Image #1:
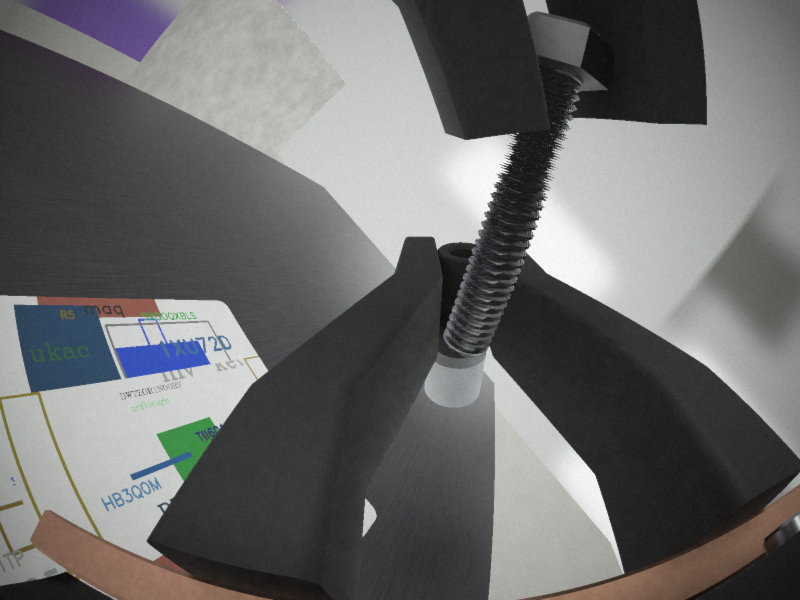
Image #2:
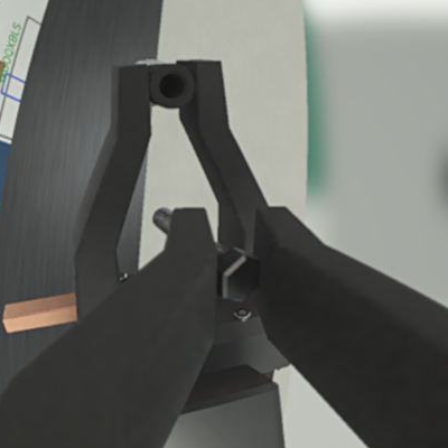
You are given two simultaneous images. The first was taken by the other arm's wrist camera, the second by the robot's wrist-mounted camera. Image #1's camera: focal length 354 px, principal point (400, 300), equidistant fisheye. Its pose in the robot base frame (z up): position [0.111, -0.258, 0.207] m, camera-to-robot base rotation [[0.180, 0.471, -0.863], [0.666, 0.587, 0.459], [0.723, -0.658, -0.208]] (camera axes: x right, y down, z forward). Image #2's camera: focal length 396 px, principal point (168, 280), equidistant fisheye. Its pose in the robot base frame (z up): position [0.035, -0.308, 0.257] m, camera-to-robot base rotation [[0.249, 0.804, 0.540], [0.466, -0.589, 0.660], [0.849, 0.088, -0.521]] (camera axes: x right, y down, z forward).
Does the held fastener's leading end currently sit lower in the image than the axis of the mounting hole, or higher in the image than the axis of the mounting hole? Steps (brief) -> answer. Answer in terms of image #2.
Tip at (161, 217), mounting hole at (172, 86)
Gap along the axis ≈ 0.8 mm
Pushed straight in, it lands at (161, 216)
Its miss has a component of 130.4 px toward the bottom of the picture
Scale that way ≈ 3.8 px/mm
Offset = 130.4 / 3.8 = 34.3 mm
So: lower
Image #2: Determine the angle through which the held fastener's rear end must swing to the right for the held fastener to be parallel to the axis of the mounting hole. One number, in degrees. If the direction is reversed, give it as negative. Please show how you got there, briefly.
Tip at (161, 217)
30 mm back along its center line: (224, 265)
If it were straight, that would be at (193, 270)
The difference has a component of 32.3 px to the right
At about 4.68 px/mm, that's 32.3 / 4.68 = 6.9 mm
Its rear end leans asin(6.9 / 30) = 13° that way, so its tip points to the left
So: -13
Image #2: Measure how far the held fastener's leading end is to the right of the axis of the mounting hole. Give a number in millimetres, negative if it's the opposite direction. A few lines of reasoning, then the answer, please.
Tip at (161, 217), mounting hole at (172, 86)
Gap along the axis ≈ 0.8 mm
Pushed straight in, it lands at (161, 216)
Its miss has a component of 11.7 px to the left
Scale that way ≈ 3.86 px/mm
Offset = 11.7 / 3.86 = 3.0 mm
So: -3.0
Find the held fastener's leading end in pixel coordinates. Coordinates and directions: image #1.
(464, 343)
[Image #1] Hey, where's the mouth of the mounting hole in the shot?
(464, 250)
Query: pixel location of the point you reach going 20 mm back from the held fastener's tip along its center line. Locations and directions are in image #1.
(522, 185)
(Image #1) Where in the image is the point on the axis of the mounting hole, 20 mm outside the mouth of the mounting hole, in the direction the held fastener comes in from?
(470, 155)
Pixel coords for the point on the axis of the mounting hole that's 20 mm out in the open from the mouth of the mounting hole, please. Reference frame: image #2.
(196, 90)
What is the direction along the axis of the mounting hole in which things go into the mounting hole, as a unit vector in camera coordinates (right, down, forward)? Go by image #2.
[-0.23, -0.49, 0.84]
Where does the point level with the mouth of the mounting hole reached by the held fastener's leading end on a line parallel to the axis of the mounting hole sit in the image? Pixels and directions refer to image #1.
(464, 348)
